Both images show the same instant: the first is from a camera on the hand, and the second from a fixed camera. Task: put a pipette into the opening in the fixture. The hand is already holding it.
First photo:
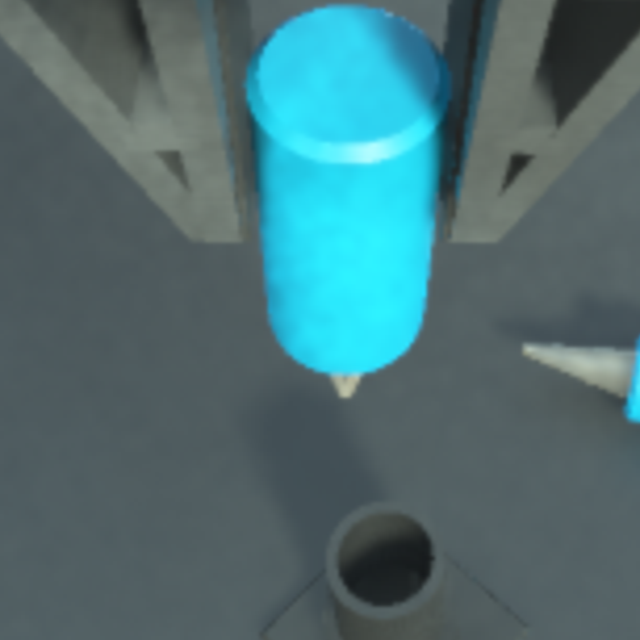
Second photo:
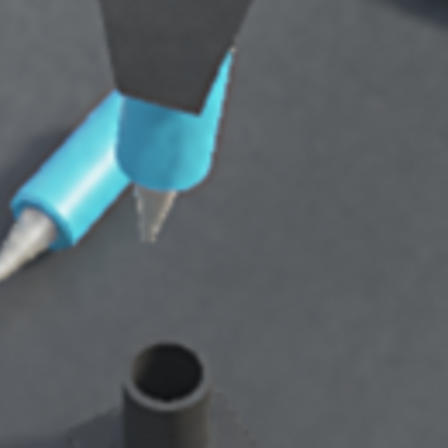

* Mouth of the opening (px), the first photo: [385, 557]
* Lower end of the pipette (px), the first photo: [345, 390]
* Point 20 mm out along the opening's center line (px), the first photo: [379, 495]
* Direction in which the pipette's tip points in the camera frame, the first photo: [-0.10, 0.59, 0.80]
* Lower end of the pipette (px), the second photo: [146, 240]
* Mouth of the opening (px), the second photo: [166, 372]
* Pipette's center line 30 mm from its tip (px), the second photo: [168, 116]
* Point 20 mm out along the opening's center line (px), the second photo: [167, 306]
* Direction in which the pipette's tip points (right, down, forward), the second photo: [-0.12, 0.69, 0.71]
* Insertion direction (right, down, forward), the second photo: [0.00, 0.67, 0.75]
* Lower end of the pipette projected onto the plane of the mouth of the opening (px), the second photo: [146, 380]
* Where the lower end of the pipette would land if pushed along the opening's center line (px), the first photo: [364, 537]
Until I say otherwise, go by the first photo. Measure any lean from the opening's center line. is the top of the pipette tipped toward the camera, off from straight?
yes
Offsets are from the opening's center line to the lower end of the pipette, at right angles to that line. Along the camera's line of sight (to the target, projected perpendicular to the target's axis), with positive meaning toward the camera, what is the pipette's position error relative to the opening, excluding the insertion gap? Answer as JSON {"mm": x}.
{"mm": -3}
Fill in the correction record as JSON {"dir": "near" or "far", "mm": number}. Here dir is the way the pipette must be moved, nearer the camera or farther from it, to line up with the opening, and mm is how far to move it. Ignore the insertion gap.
{"dir": "near", "mm": 3}
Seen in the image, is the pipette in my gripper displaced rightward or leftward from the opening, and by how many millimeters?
Leftward, 3 mm
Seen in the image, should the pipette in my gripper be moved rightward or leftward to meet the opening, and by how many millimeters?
Rightward, 3 mm
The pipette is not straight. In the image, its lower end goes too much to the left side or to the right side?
left
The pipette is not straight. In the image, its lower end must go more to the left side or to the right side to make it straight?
right
